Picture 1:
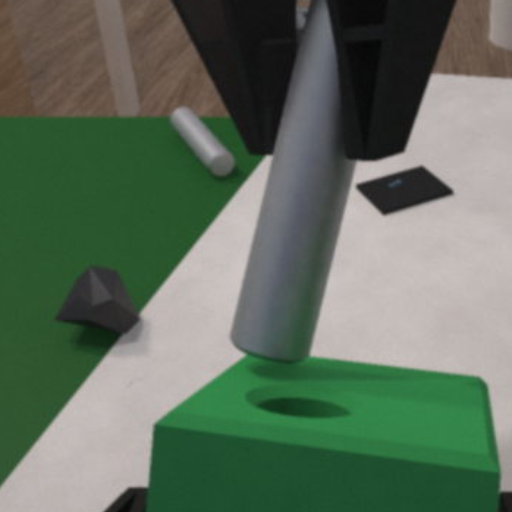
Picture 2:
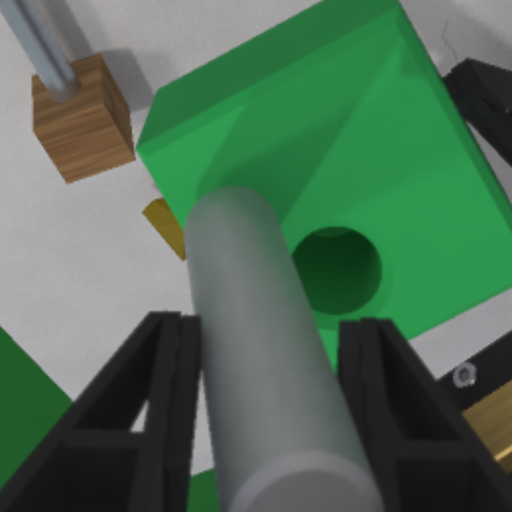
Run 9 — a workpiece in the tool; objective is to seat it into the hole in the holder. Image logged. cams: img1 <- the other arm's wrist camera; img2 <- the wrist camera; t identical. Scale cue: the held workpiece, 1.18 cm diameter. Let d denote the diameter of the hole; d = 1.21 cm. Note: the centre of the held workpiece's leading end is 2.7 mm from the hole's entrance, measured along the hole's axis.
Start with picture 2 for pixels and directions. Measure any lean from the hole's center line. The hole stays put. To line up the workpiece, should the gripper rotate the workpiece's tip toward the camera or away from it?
Rotate the tip 4° toward the camera.
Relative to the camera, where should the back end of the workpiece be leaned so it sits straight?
Away from the camera
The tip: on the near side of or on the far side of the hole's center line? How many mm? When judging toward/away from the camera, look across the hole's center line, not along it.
near side, 7.3 mm
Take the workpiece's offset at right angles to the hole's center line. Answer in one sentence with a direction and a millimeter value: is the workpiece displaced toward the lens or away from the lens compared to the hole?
It is displaced 7.3 mm toward the lens.
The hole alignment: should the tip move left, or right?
right
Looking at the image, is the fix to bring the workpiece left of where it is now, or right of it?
The fix is to bring it right.
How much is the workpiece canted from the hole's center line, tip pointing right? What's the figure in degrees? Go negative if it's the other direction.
-9
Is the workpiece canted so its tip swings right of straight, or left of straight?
Left
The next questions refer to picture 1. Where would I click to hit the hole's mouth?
(304, 400)
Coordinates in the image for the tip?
(268, 351)
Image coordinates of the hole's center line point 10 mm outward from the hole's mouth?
(310, 320)
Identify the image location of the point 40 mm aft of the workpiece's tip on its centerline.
(334, 78)
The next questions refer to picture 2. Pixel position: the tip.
(230, 229)
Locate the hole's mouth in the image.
(336, 276)
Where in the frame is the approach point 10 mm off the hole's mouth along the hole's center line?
(340, 317)
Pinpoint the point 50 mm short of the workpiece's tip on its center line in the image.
(292, 477)
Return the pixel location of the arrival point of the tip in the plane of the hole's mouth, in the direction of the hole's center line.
(231, 220)
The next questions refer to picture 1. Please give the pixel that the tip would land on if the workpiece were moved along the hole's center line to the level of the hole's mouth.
(266, 370)
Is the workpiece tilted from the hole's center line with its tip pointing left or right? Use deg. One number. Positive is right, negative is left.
-9
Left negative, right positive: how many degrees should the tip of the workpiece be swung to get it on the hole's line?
9°
